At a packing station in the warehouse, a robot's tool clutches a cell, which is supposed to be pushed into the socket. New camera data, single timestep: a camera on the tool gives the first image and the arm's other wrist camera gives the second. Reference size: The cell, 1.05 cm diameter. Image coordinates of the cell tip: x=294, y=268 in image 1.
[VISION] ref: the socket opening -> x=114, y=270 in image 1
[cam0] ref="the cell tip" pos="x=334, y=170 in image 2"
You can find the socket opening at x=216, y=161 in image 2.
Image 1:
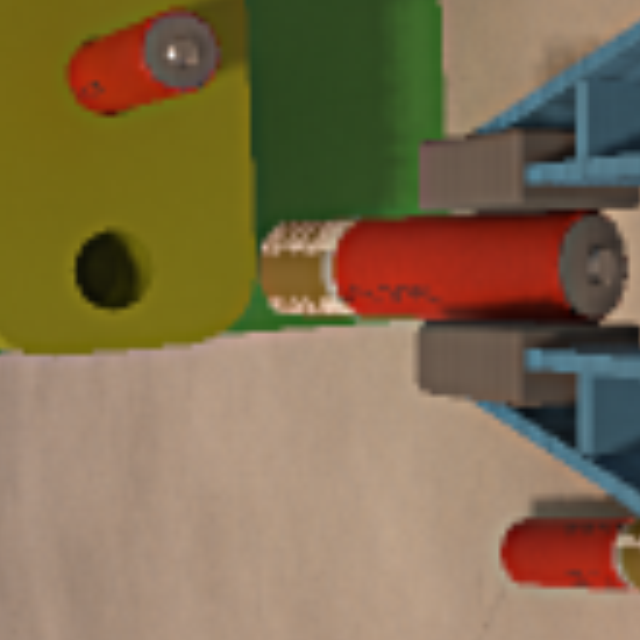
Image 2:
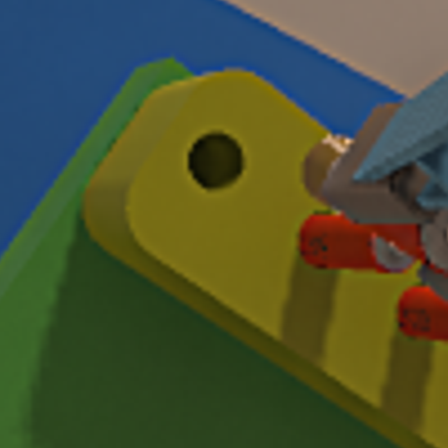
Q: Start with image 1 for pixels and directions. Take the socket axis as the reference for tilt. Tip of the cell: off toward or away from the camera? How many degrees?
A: Toward, 14°
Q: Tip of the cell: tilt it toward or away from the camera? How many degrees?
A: Away, 14°
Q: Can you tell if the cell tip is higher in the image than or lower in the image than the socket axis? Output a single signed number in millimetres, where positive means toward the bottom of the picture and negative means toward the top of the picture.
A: -0.2
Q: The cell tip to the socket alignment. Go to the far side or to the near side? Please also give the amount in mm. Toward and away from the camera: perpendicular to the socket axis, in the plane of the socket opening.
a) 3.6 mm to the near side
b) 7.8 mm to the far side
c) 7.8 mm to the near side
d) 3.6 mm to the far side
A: a
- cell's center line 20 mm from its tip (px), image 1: x=416, y=267
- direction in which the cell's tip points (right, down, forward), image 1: [-0.73, 0.05, 0.68]
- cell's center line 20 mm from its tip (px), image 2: x=383, y=194
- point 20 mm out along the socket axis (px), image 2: x=260, y=157
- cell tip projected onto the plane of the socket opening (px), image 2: x=206, y=177
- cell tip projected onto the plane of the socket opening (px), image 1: x=139, y=268
